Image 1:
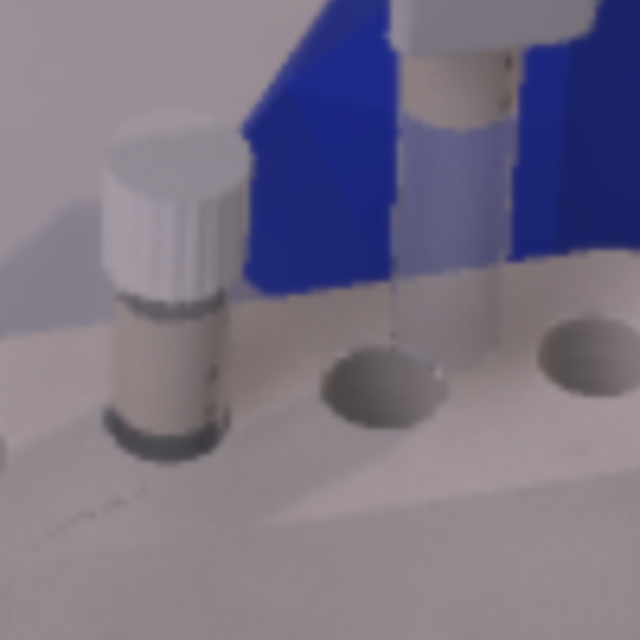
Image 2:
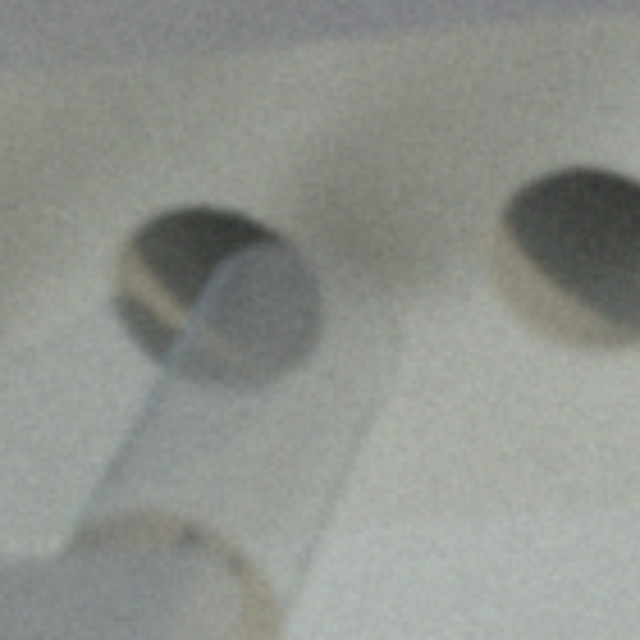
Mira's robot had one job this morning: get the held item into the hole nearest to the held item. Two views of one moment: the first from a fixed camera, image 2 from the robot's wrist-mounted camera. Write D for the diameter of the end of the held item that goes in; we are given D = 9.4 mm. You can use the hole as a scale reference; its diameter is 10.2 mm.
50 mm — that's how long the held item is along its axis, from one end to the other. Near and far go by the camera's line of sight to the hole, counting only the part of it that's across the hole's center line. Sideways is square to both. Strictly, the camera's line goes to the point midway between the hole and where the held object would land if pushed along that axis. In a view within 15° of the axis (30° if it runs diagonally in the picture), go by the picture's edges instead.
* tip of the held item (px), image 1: (444, 342)
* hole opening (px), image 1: (383, 386)
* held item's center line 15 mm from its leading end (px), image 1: (453, 194)
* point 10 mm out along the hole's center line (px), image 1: (391, 295)
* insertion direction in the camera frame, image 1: [0.02, 0.63, 0.78]
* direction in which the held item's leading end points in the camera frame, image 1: [0.05, 0.68, 0.73]
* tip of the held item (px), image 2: (305, 321)
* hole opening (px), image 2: (219, 300)
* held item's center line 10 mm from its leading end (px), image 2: (254, 427)
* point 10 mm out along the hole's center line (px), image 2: (171, 417)
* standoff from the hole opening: 3.5 mm
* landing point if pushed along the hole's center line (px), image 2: (320, 282)
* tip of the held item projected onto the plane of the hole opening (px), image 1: (441, 373)
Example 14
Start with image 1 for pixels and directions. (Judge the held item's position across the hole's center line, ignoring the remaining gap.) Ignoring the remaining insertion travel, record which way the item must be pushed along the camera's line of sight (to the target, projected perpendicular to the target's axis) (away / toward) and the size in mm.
Toward, 2.2 mm
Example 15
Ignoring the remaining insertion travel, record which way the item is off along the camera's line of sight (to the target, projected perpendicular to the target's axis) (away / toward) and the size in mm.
Away, 2.2 mm
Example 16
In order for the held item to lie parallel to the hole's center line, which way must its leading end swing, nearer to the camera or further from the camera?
further
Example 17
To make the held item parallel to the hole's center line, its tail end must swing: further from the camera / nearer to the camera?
nearer
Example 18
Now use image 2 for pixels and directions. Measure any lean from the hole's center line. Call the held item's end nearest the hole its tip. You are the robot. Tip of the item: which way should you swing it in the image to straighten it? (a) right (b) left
b
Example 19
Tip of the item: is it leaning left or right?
Right.
